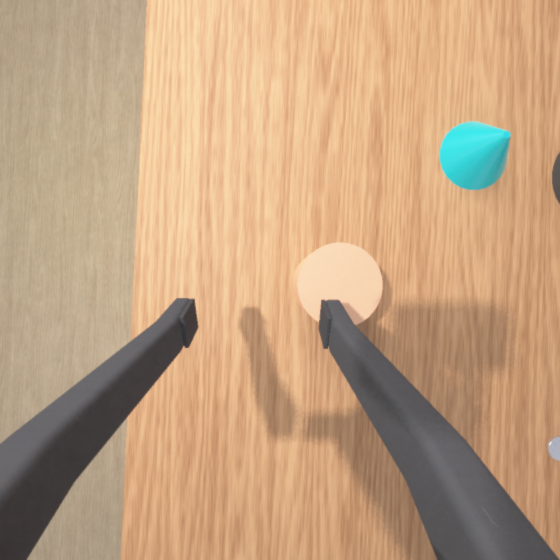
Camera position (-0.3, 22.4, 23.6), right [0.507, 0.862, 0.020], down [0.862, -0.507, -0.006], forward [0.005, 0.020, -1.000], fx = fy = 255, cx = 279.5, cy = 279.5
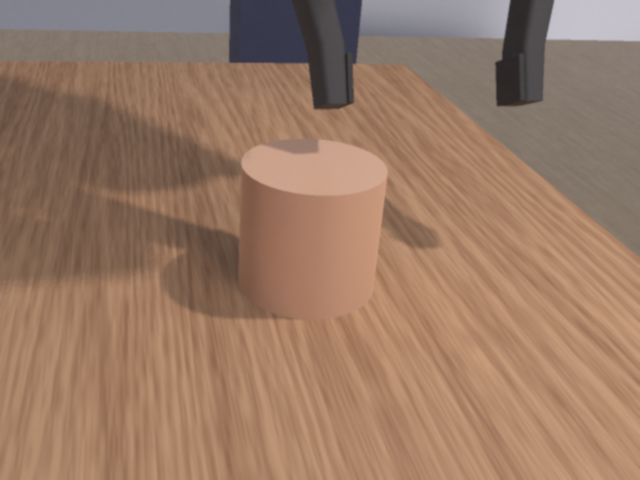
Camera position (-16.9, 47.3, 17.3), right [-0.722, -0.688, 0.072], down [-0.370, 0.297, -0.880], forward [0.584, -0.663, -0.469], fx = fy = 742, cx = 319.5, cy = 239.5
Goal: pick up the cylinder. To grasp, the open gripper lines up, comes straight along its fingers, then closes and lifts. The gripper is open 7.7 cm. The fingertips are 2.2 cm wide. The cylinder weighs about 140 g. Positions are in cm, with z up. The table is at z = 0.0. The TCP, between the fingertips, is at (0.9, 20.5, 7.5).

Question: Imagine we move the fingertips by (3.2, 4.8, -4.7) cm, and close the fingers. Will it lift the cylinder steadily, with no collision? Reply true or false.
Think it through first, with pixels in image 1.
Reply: Open fingertips: (285, 309) and (379, 310)
Their height above the table: 2.8 cm
Way in: clear.
The fingers overlap it by 2.9 cm from their tips.
Width at the pads: 5.4 cm
Once gripped, the pads press on it about 25° from head-on.
Weight: about 140 g
Center of mass: (331, 284)
The pads can hold that.
Answer: true

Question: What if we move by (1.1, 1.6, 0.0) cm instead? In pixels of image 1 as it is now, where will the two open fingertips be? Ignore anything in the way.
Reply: (228, 315) and (350, 316)

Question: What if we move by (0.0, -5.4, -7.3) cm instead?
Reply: (169, 333) and (254, 334)
